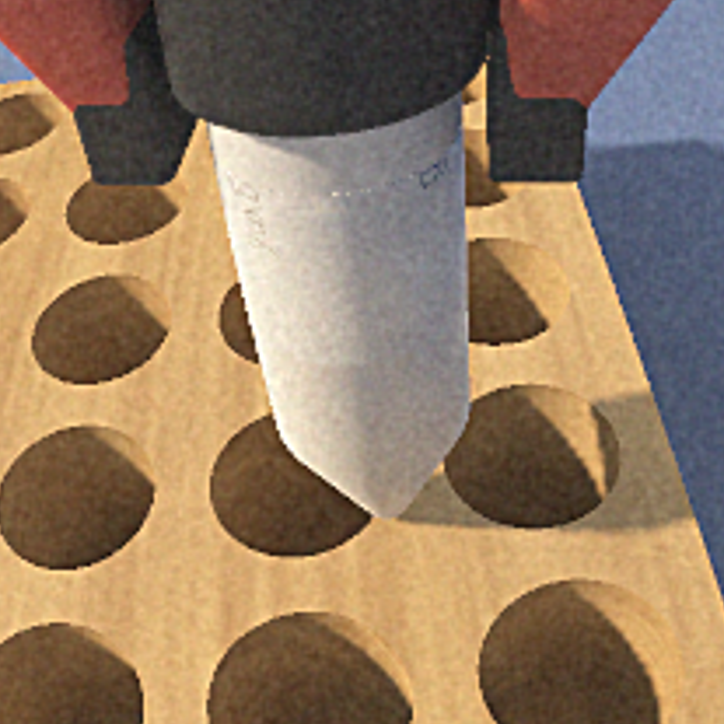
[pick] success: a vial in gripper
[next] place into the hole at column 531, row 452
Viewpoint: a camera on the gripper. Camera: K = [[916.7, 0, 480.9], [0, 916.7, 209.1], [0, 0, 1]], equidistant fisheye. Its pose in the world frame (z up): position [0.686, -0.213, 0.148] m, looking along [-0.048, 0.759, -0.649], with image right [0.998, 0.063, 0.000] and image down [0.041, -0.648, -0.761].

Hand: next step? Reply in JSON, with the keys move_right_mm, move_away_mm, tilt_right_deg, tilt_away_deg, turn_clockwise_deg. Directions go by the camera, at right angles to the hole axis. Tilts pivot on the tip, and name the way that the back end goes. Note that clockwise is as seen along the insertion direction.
{"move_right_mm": 19.6, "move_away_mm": 8.7, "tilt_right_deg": 0, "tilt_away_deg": -3, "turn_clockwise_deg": 0}
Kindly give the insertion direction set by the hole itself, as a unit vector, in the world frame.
[0.00, 0.00, -1.00]
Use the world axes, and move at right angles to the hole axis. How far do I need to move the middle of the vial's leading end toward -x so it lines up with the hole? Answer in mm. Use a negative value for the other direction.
-18.6
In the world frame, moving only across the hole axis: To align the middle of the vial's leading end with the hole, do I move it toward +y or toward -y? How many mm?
10.6 mm +y
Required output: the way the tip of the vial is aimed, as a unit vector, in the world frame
[0.01, -0.05, -1.00]
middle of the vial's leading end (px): (387,501)
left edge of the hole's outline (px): (442,455)
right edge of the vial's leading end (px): (408,500)
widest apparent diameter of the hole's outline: 178 px
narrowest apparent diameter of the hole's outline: 145 px
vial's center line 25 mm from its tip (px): (368,374)
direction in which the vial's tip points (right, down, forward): [0.01, 0.79, 0.61]
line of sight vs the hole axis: 34 degrees
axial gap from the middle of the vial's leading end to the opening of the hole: 2.2 mm
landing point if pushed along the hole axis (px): (388,509)
